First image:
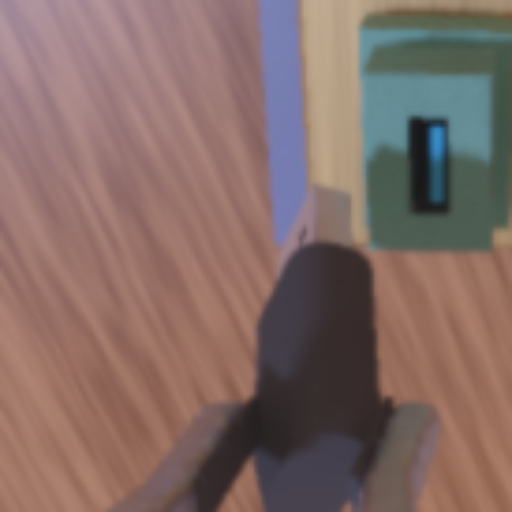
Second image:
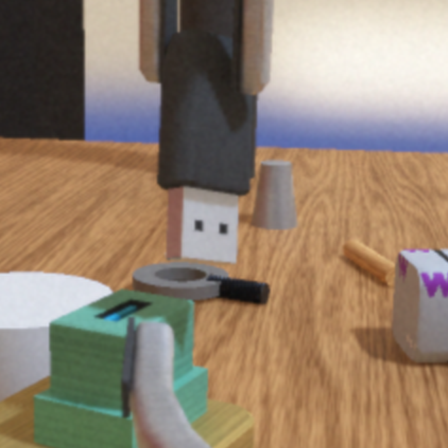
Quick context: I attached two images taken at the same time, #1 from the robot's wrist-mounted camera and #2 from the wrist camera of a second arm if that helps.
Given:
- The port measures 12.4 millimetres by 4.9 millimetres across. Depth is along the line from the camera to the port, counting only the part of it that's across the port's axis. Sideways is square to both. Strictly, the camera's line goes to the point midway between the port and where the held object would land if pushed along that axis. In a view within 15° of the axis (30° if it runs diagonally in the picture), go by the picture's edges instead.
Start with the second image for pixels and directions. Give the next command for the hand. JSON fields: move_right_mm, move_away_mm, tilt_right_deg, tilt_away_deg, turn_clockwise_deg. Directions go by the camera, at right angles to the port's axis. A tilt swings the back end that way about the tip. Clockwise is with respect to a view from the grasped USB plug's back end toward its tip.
{"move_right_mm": -13.0, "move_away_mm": 2.4, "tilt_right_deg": -2, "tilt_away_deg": -20, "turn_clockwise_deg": -24}
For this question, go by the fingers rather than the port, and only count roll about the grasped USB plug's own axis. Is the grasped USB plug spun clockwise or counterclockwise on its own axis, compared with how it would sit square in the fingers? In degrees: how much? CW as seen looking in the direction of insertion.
29 deg clockwise
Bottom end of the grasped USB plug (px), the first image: [313, 225]
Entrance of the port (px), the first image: [429, 166]
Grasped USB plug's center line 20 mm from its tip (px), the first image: [315, 348]
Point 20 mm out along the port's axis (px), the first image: [414, 228]
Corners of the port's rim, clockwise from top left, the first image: [407, 116], [449, 117], [450, 214], [409, 214]
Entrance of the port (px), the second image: [124, 309]
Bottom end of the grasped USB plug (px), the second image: [201, 262]
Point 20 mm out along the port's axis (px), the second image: [124, 194]
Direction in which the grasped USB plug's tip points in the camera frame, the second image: [-0.04, 0.99, -0.12]
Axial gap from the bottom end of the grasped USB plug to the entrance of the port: 9 mm
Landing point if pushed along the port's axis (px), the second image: [200, 314]
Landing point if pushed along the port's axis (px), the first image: [325, 197]
